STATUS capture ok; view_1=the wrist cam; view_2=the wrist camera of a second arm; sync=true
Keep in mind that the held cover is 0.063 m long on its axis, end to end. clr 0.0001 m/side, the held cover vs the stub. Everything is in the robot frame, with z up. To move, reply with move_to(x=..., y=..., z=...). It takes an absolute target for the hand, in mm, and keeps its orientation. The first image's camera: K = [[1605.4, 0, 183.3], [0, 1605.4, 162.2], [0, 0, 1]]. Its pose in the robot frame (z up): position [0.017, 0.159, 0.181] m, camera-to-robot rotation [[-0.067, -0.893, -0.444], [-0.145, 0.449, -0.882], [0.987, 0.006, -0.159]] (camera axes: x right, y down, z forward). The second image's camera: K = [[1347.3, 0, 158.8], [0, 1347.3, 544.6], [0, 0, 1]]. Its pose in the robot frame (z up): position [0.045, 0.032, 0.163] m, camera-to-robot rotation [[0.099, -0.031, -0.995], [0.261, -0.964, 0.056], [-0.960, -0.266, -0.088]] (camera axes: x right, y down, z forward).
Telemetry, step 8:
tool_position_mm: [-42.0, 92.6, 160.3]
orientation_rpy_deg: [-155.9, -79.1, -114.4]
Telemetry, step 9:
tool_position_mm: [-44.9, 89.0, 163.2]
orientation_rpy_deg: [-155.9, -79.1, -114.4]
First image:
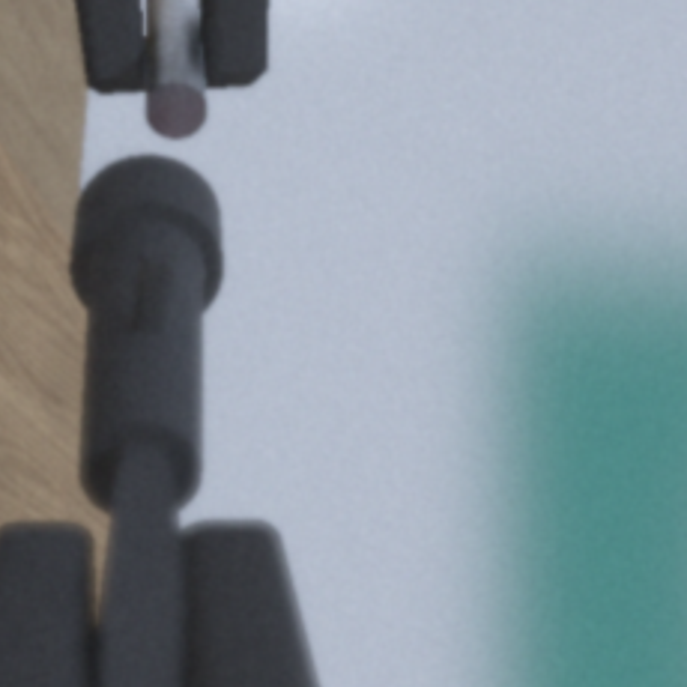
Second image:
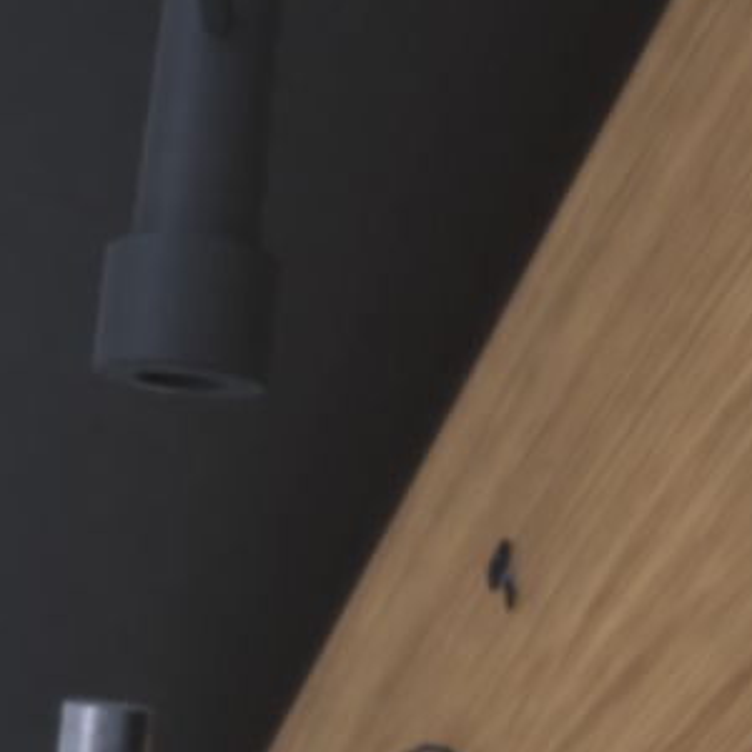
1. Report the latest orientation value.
[-155.9, -79.1, -114.4]
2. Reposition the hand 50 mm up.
move_to(x=-44.9, y=89.0, z=213.2)
